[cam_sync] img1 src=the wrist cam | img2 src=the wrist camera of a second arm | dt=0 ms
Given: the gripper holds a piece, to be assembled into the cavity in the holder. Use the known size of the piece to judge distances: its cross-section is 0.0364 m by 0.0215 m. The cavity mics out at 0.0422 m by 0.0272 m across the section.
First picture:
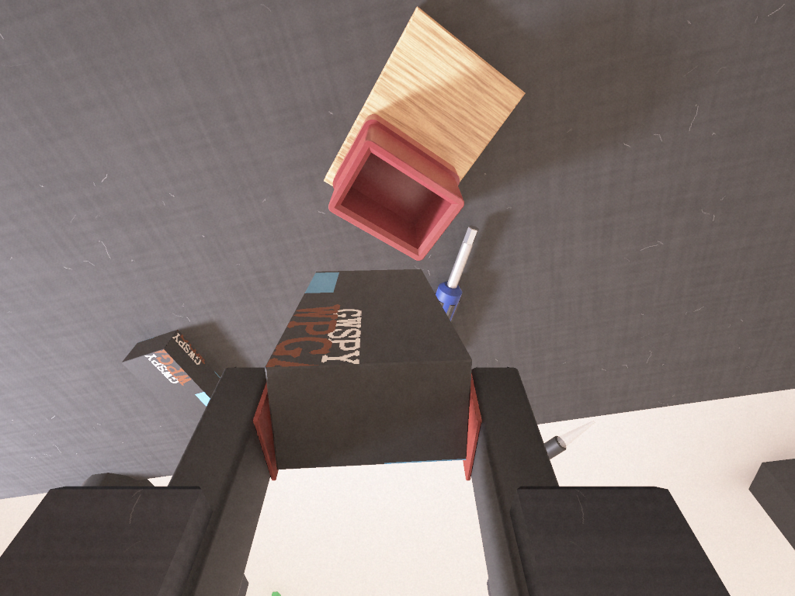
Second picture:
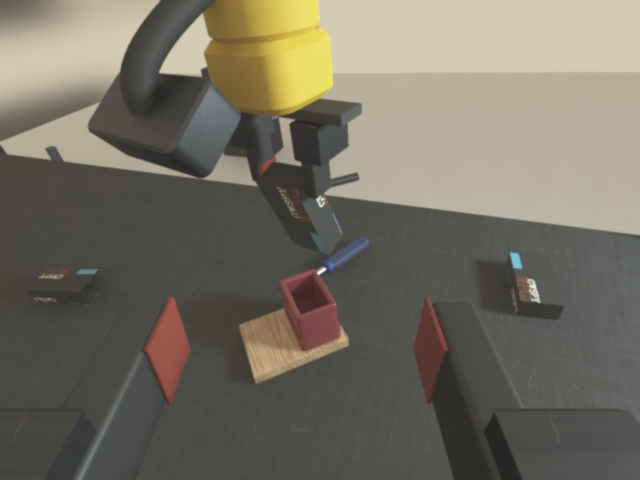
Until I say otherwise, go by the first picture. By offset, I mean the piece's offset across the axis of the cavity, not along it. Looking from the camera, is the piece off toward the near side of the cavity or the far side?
Far side
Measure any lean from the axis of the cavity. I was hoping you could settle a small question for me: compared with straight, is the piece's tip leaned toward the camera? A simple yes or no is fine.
No
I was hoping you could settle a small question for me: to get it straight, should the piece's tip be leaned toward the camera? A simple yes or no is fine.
Yes
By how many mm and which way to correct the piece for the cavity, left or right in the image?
8.8 mm right
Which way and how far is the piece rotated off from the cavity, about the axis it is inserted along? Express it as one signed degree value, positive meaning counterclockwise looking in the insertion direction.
+32°
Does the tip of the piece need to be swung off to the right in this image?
Yes.
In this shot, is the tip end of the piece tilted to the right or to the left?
It's tilted to the left.
